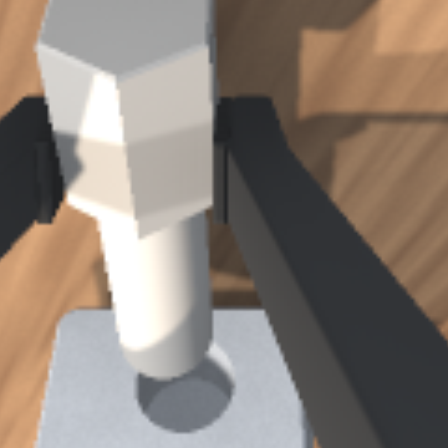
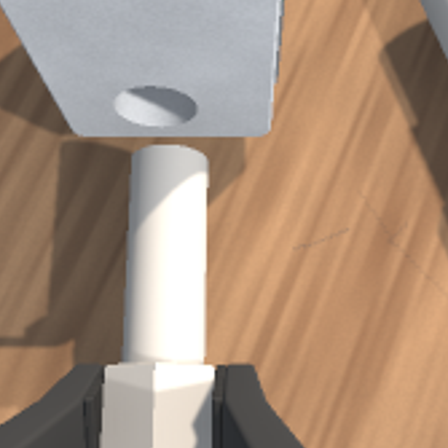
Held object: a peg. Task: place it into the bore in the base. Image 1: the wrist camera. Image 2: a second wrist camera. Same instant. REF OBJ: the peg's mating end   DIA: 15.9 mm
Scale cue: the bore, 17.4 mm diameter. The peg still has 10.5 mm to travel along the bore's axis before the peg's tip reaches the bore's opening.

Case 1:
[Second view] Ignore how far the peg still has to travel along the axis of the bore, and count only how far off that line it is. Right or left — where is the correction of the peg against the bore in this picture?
Left
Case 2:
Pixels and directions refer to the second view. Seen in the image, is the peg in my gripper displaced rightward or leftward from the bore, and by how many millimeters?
Rightward, 3.2 mm
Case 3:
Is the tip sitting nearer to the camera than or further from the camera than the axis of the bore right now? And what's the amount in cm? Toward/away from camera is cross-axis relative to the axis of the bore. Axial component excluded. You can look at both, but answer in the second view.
further, 0.28 cm
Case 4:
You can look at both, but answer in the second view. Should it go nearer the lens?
Yes
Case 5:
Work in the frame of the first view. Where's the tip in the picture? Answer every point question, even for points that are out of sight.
(166, 333)
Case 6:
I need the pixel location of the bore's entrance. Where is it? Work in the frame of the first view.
(185, 382)
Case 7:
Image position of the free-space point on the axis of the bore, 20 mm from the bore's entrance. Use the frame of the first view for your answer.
(178, 320)
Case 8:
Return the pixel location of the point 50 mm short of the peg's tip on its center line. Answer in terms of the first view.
(143, 139)
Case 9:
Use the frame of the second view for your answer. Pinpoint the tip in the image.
(169, 160)
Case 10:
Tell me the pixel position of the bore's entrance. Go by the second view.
(156, 107)
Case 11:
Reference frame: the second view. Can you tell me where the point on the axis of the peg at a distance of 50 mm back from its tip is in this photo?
(162, 403)
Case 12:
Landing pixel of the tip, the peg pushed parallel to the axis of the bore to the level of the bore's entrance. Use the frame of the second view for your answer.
(171, 115)
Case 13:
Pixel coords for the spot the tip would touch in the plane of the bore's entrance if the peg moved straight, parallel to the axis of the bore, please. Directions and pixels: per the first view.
(170, 364)
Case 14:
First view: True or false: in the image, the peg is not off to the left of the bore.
False
